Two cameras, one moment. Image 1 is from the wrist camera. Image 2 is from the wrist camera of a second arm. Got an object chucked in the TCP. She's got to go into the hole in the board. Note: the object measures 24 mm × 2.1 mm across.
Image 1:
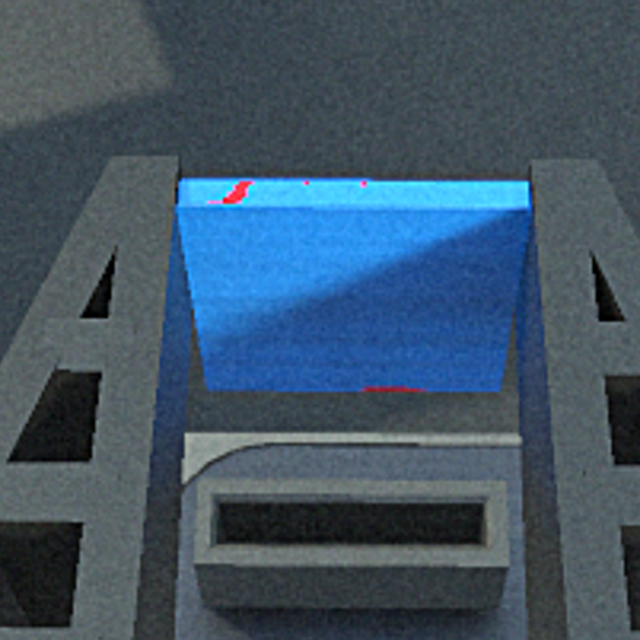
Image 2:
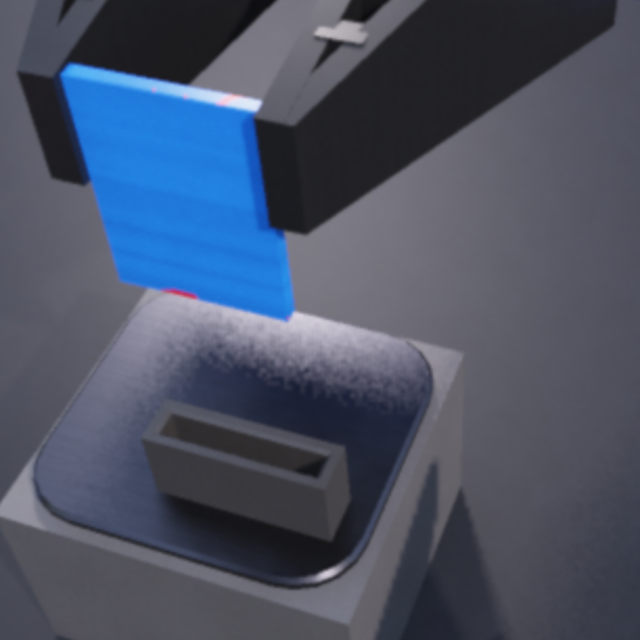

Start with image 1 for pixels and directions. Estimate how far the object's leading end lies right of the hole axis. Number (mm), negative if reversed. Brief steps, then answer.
Bottom at [353, 380], hole at [351, 521]
Gap along the axis ≈ 32.0 mm
Pushed straight in, it lands at [352, 511]
Its miss has a component of 0.5 px right
Scale that way ≈ 10.31 px/mm
Offset = 0.5 / 10.31 = 0.0 mm
Answer: 0.0
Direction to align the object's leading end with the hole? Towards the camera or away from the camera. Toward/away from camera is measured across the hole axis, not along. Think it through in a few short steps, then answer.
Image 1: bottom at [353, 380], hole at [351, 521]
Image 2: bottom at [206, 296], hole at [242, 442]
Let g be the gap along the axis, d the offset away from image 1's camera, and s the offset to the right in image 1
s ≈ 0.0 mm
In image 1 it looks 11.1 mm out along the axis: 0.32 g + 0.95 d = 11.1
In image 2 it looks 19.4 mm out along the axis: 0.62 g - 0.65 d + 0.44 s = 19.4
Solving: g = 32.2 mm, d = 0.8 mm
Answer: Towards
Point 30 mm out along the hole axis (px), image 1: [352, 401]
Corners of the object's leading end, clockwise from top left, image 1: [208, 367], [498, 369], [499, 393], [207, 391]
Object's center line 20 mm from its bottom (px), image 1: [353, 271]
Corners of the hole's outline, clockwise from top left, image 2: [171, 410], [327, 453], [316, 475], [158, 431]
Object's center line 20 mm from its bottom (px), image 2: [180, 174]
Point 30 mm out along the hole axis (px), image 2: [212, 302]
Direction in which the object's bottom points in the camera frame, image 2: [0.04, 0.64, 0.77]
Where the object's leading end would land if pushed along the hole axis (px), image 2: [238, 447]
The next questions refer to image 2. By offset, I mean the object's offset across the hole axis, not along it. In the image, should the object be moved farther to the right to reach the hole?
Yes
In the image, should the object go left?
No
